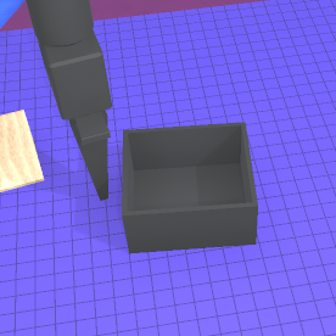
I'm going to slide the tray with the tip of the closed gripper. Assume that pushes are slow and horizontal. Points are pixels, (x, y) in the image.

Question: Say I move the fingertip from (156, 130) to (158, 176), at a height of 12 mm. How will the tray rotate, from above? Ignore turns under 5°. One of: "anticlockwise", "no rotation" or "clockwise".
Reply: anticlockwise
